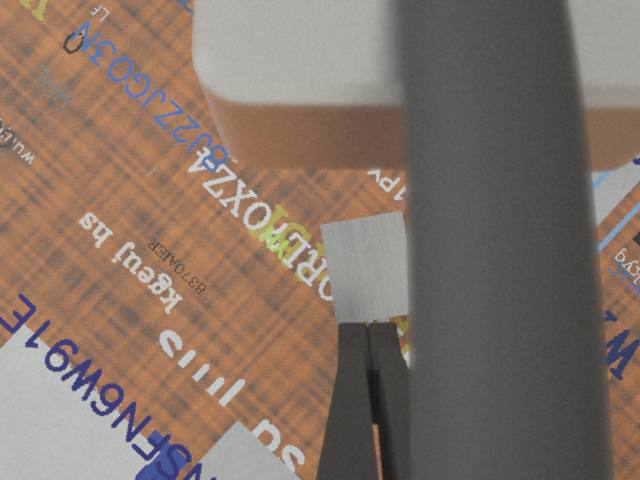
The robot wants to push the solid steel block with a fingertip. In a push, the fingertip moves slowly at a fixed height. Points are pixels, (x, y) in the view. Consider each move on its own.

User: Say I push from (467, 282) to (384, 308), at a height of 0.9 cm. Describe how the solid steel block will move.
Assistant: It slides, and turns clockwise by about 35° (seen from above).

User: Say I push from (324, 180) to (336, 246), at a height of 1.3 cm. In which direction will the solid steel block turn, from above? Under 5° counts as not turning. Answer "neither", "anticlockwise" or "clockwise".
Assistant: anticlockwise

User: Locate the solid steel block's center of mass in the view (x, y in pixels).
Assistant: (368, 267)
